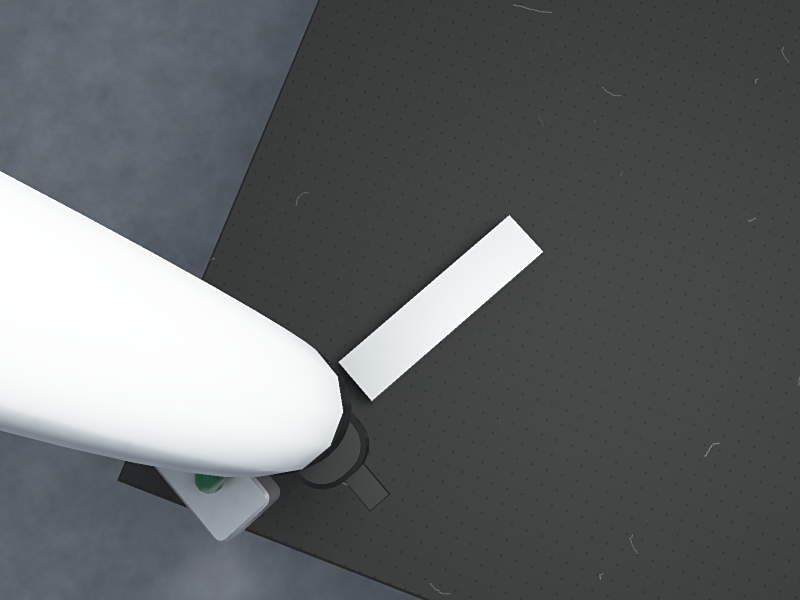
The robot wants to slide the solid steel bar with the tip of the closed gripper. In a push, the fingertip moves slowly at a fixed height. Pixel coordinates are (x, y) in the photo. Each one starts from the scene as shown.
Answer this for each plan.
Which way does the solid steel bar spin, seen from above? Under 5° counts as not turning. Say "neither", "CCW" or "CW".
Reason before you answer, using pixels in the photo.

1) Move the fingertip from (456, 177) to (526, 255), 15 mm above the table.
Center of mass: (441, 308)
Looking along the push, its line passes 64 mm left of the center of mass.
Pushing on the left turns it clockwise.
Answer: CW

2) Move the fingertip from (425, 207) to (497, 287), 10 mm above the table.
Center of mass: (441, 308)
Looking along the push, its line passes 37 mm left of the center of mass.
Pushing on the left turns it clockwise.
Answer: CW

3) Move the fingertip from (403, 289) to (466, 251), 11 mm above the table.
Center of mass: (441, 308)
Looking along the push, its line passes 23 mm left of the center of mass.
The fingertip meets that side 81° from head-on, so it slides along it, and the force ends up near the center of mass.
Answer: neither
